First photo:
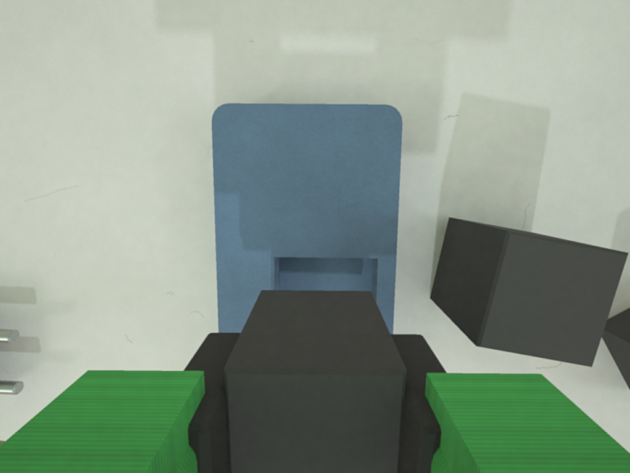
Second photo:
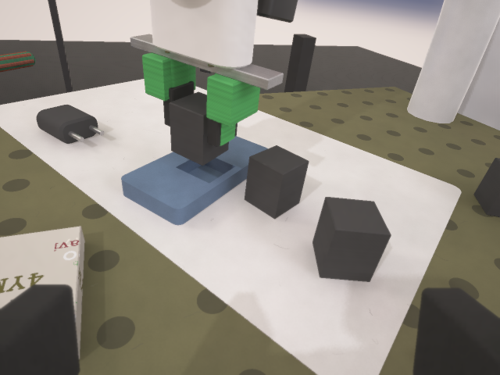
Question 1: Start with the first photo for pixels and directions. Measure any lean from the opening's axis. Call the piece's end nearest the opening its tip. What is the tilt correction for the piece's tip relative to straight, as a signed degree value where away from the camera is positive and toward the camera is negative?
+2.4°
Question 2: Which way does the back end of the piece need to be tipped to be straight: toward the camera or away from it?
The back end needs to be tipped toward the camera.
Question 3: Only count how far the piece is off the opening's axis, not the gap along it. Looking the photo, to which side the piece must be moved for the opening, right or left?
Right
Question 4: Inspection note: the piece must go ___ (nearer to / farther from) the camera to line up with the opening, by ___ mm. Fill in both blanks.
Nearer to, 4.2 mm
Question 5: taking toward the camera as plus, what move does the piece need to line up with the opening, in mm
+4.2 mm
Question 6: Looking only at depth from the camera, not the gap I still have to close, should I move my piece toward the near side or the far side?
Toward the near side.
